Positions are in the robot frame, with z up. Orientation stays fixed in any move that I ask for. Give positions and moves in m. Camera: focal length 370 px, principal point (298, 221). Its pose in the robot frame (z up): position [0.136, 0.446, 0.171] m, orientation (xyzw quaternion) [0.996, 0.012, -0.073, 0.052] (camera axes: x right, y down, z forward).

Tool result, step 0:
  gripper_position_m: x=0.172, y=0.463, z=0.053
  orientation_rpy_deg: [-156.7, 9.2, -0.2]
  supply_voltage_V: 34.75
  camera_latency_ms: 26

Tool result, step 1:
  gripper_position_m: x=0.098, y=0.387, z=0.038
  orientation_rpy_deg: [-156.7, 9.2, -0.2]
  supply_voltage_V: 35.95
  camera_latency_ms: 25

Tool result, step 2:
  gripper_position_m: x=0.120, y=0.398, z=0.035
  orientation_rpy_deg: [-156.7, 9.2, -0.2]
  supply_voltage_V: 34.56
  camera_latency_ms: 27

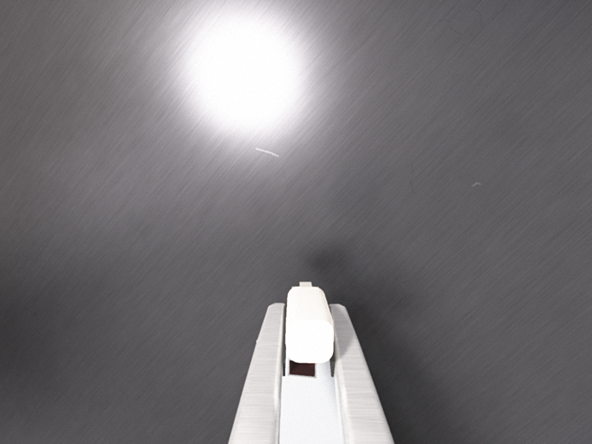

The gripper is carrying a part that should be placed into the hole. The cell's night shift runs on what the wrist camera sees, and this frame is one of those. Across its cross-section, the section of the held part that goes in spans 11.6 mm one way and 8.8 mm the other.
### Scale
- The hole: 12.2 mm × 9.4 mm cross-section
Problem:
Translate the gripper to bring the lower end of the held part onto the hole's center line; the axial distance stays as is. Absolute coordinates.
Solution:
x=0.118, y=0.361, z=0.035
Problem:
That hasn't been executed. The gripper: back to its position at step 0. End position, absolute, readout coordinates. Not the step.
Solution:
x=0.172, y=0.463, z=0.053
